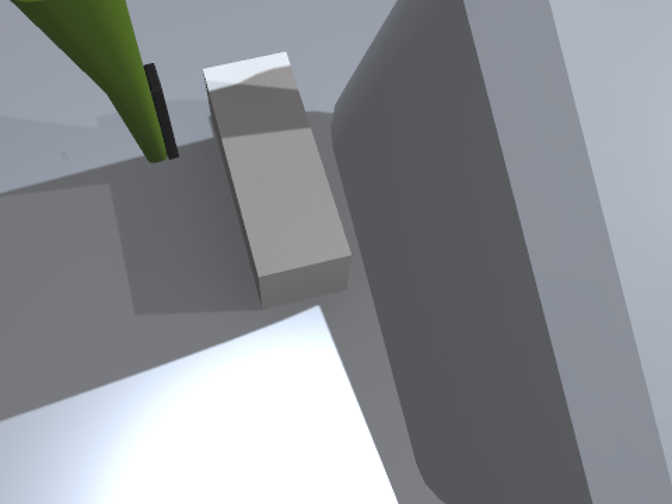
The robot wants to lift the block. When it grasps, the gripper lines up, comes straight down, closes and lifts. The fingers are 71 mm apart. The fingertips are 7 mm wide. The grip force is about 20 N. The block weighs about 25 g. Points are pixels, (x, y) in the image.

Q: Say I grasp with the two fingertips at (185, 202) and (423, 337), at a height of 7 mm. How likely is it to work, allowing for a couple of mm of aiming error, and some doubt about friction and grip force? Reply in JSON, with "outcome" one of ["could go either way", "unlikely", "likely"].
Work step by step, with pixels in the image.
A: Way in: clear.
The fingers overlap it by 12 mm from their tips.
They meet a corner or a slope.
That's too steep for friction to hold.
Answer: {"outcome": "unlikely"}
